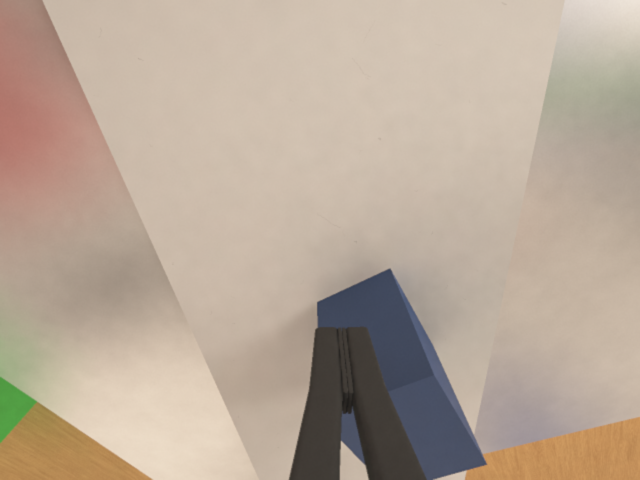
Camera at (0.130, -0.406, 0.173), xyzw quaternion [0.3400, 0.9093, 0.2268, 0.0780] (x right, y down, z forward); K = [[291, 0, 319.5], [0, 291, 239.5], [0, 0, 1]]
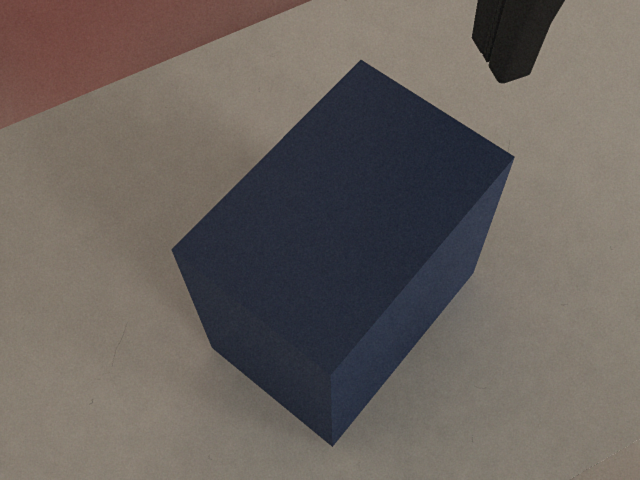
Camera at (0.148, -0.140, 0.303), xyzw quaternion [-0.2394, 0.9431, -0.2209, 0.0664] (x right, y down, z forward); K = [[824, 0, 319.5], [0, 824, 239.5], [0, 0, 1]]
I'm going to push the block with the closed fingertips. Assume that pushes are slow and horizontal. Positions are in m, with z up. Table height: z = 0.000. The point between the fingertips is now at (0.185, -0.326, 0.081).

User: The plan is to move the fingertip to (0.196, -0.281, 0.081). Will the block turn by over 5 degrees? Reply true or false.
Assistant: false

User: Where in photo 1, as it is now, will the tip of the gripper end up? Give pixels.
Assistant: (380, 395)

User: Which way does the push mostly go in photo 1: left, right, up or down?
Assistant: down

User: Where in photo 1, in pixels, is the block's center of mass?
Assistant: (390, 372)

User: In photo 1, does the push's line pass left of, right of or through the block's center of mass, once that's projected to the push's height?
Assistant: Through it

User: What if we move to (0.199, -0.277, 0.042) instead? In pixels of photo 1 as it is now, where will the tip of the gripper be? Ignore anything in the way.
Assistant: (368, 344)

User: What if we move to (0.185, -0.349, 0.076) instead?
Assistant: (306, 299)

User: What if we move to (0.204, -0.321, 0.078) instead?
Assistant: (317, 359)

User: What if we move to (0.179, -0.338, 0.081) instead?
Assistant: (335, 313)
